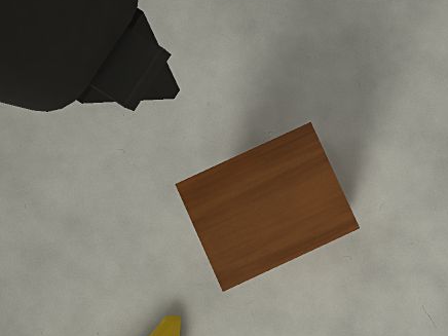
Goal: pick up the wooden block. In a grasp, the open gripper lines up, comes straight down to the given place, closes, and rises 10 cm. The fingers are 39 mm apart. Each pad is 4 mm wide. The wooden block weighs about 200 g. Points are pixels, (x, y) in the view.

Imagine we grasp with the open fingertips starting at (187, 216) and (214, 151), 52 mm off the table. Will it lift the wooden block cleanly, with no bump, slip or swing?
No
